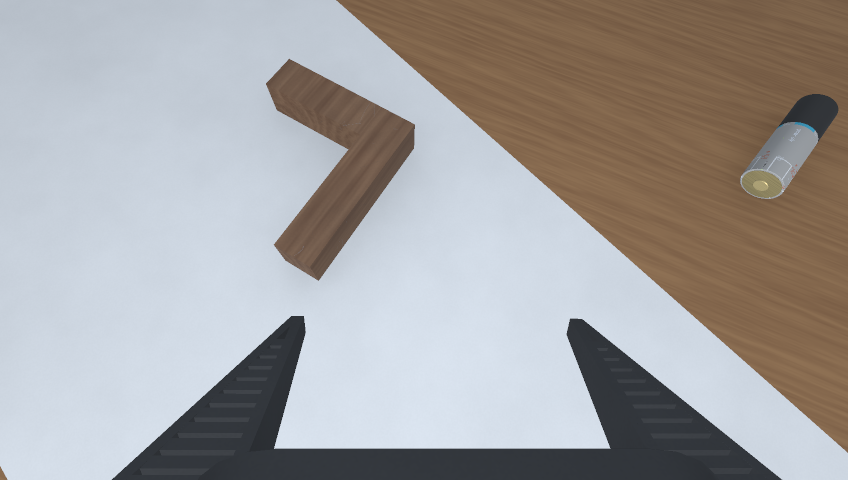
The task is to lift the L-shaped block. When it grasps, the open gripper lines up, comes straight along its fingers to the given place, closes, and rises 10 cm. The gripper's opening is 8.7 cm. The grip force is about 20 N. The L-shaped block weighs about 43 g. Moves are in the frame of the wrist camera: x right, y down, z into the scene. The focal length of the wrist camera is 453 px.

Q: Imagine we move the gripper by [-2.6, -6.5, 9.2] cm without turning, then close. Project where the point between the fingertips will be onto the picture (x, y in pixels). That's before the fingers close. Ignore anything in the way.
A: [383, 170]

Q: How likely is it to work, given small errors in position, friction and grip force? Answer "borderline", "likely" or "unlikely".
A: likely
